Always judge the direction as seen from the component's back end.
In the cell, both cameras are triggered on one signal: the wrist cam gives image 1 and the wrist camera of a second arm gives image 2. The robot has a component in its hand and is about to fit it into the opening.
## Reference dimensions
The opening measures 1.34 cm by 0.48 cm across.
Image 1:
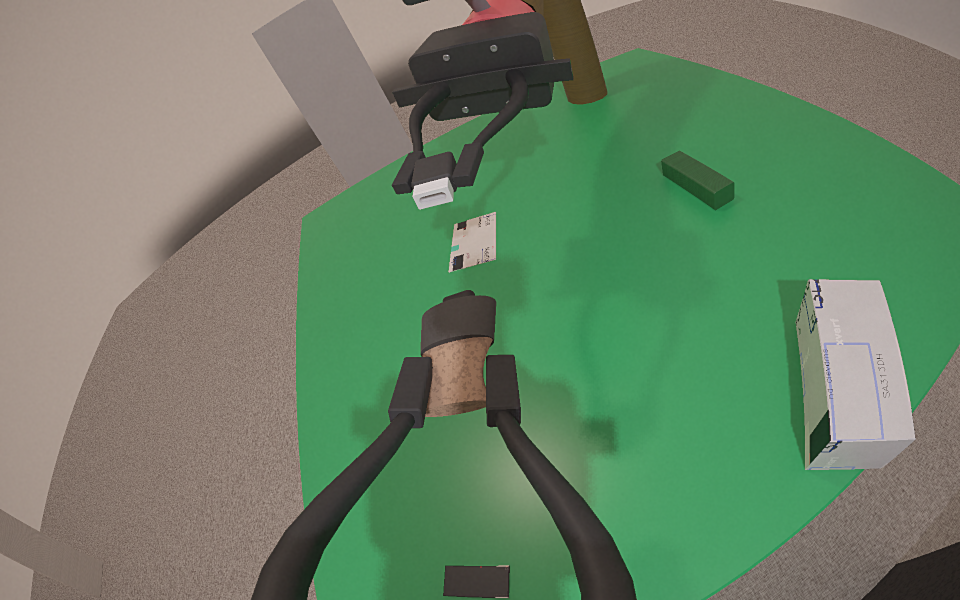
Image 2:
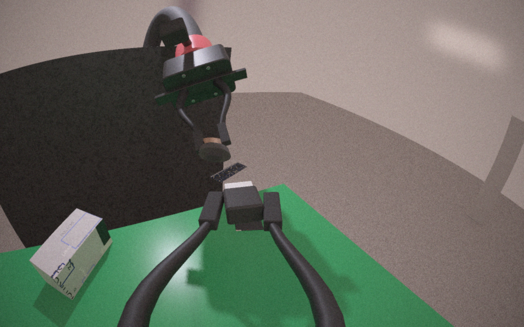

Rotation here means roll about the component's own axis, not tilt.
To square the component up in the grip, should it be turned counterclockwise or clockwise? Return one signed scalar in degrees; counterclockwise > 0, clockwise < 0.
-25.7
